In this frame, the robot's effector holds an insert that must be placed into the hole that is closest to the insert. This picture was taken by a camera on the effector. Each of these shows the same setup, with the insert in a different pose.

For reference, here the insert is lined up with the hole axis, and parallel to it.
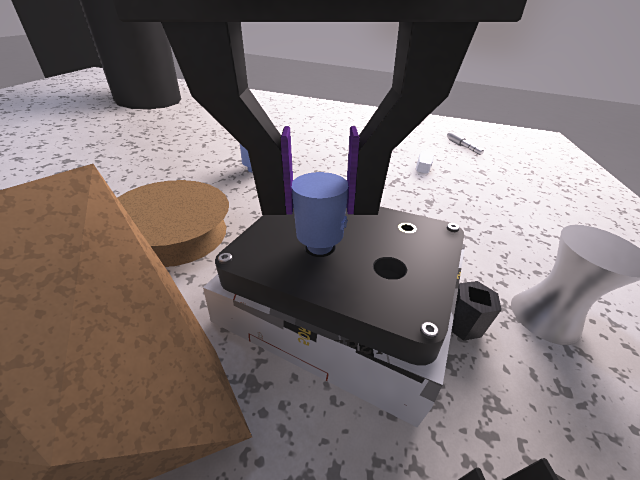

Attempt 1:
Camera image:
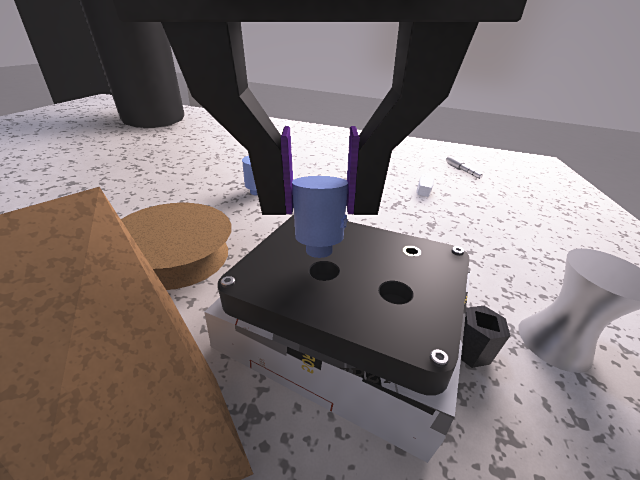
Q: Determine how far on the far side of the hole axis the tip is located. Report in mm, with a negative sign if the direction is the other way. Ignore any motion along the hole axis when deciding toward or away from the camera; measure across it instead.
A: 3
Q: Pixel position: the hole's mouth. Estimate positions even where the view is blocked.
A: (324, 270)
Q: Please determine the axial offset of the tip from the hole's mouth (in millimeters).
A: 8 mm
